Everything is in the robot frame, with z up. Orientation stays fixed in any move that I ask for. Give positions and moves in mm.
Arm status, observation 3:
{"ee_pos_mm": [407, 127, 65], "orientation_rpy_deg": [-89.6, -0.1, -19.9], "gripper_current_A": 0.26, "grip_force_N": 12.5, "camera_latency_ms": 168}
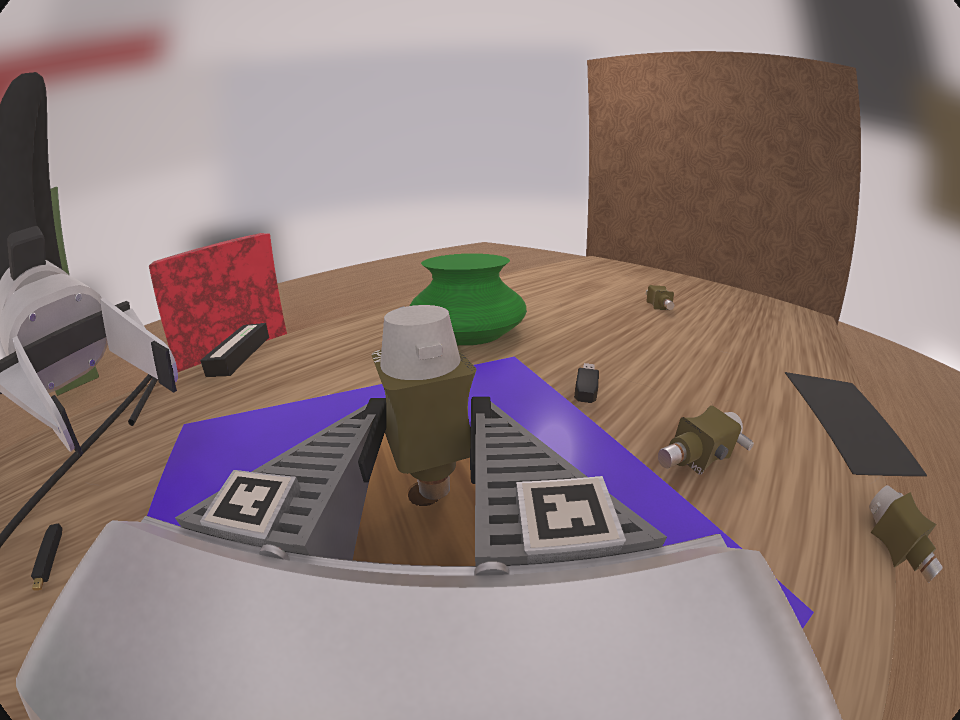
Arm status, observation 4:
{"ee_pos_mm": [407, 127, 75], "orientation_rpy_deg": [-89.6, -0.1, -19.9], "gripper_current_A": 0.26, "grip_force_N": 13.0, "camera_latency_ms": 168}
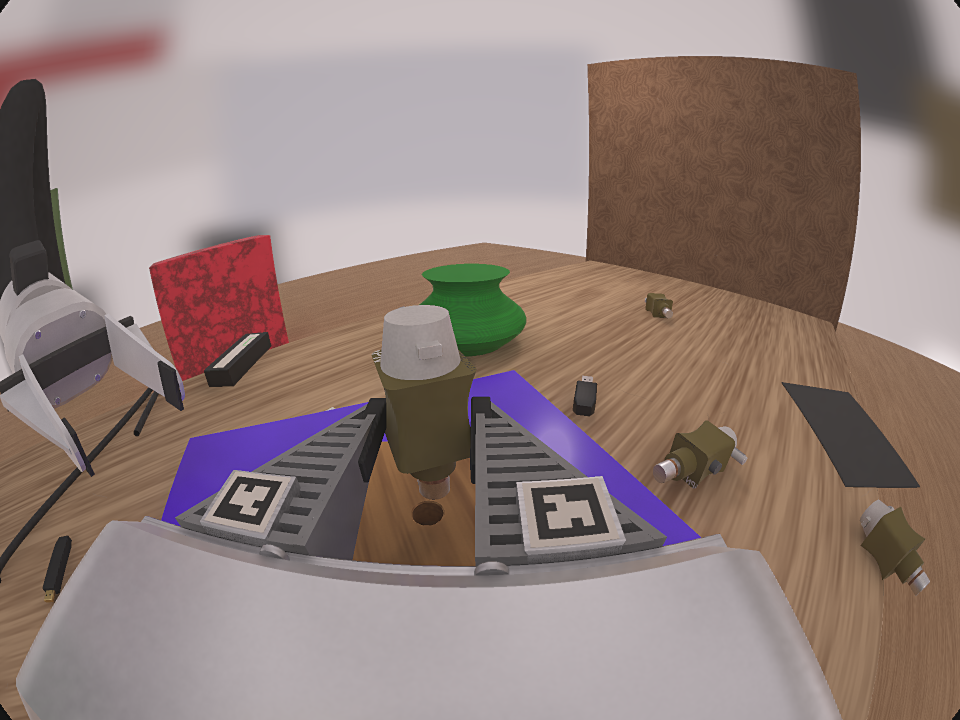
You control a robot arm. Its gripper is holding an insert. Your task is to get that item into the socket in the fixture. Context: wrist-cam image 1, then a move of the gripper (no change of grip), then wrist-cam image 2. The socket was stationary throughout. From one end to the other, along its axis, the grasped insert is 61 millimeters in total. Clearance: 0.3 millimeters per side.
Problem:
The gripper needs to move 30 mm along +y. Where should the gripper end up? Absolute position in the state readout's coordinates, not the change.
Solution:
[407, 157, 75]
